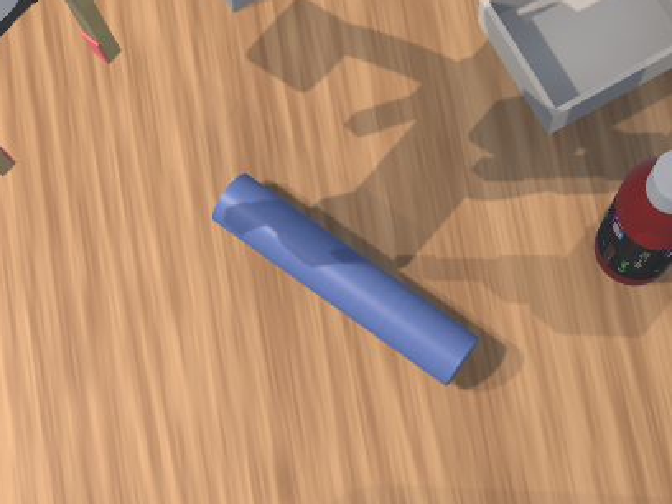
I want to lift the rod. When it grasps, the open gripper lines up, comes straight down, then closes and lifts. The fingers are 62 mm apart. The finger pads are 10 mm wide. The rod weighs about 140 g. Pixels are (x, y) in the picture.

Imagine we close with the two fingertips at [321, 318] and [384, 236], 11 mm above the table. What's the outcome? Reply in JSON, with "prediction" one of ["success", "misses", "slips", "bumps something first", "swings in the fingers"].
{"prediction": "success"}
